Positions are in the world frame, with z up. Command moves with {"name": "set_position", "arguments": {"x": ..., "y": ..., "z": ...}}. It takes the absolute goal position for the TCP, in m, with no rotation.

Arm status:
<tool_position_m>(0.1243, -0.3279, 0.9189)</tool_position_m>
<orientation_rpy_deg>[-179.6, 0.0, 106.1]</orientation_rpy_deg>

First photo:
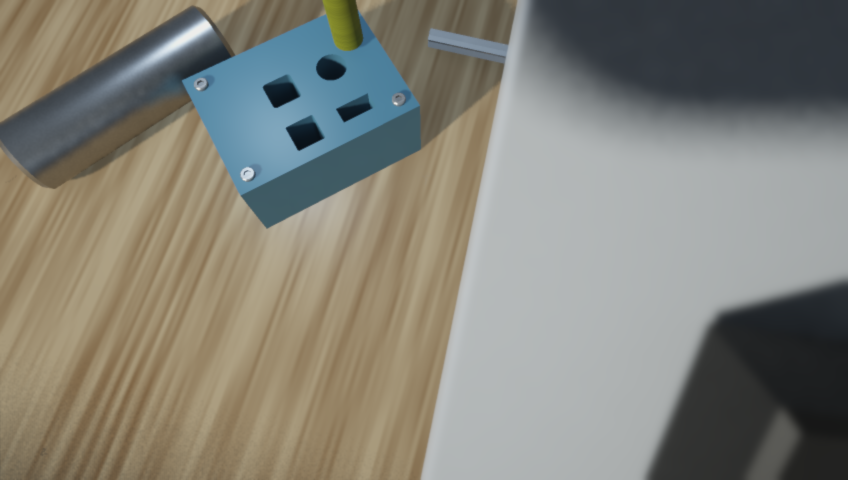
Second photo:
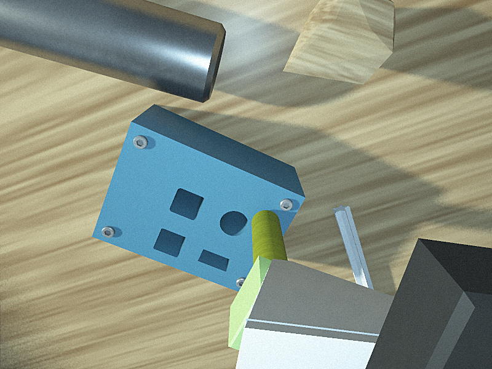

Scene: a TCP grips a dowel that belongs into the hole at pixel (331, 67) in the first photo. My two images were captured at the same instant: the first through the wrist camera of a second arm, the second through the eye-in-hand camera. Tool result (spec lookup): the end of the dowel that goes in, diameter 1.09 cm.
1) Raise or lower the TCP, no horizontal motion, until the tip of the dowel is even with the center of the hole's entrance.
{"name": "set_position", "arguments": {"x": 0.1243, "y": -0.3279, "z": 0.9184}}

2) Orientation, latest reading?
[-179.6, 0.0, 106.1]
